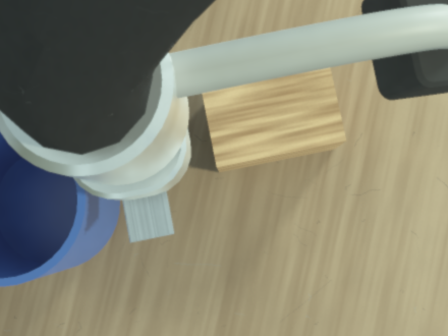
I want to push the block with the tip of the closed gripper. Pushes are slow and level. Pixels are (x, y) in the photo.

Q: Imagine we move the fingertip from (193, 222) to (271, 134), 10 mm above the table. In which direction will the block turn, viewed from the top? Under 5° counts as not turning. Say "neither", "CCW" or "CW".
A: CW
